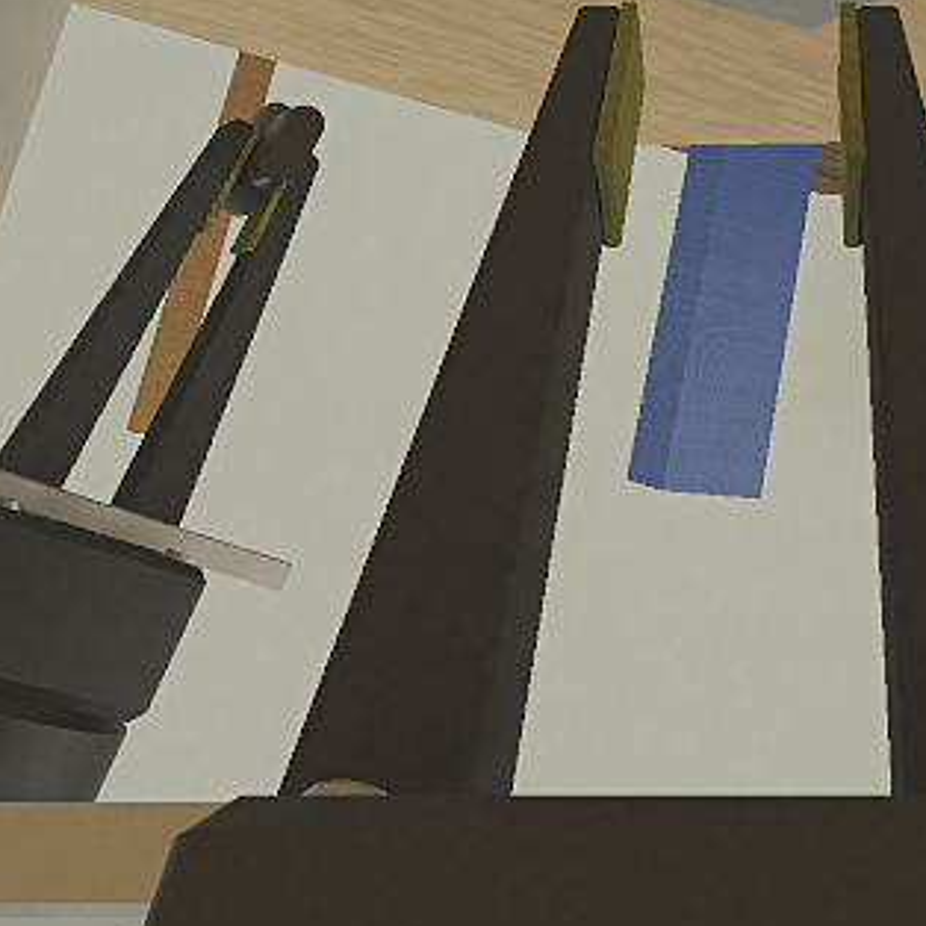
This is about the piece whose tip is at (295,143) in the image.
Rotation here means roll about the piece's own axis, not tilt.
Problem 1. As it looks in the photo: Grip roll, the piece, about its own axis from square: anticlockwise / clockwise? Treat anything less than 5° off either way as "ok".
ok
